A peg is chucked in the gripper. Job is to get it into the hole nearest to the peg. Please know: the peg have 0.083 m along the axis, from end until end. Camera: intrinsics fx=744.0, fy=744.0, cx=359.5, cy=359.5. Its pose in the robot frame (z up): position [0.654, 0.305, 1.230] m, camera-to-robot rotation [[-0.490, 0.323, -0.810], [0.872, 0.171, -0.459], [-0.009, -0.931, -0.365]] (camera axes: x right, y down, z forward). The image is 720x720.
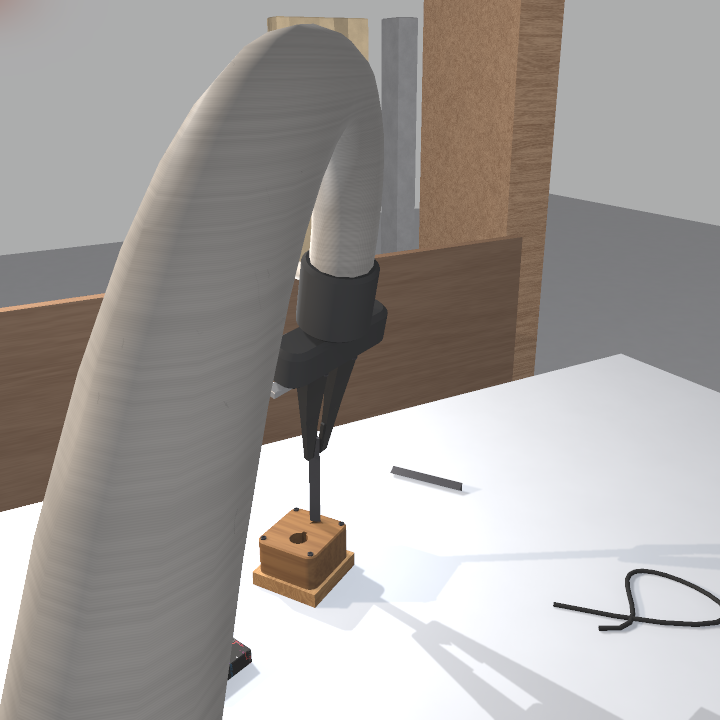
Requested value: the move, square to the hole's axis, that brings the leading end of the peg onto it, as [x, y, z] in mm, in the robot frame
[-0.7, 0.6, 0.0]
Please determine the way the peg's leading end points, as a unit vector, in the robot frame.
[0.03, 0.00, -1.00]
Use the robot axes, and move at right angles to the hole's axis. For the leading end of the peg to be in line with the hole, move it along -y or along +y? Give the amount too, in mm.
+y, 0.6 mm
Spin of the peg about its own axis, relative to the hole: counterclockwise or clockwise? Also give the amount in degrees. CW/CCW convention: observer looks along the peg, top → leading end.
Hard to tell from this view: probably between 44.0° clockwise and 5.0° clockwise. I'd look again from closer, or from another side.
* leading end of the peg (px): [315, 519]
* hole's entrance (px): [316, 521]
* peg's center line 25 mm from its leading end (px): [315, 495]
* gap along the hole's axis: 2.0 mm
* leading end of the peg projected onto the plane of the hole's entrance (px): [315, 521]
